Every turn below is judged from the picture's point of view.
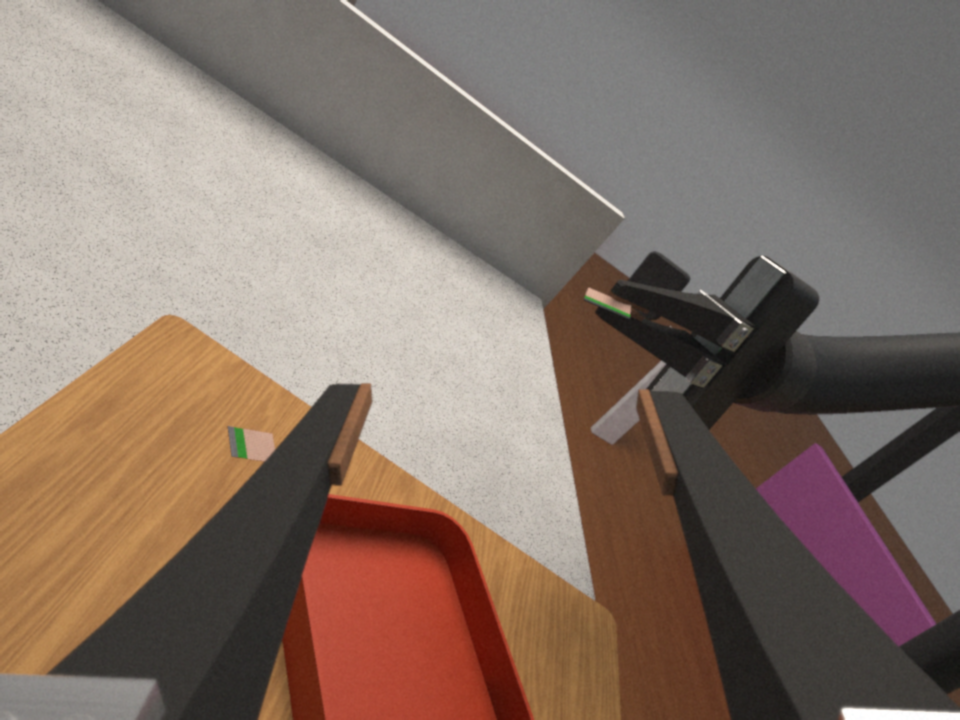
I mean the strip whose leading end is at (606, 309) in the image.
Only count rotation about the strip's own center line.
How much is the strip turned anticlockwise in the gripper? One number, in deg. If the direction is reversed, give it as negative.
12

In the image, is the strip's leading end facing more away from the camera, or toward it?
Toward
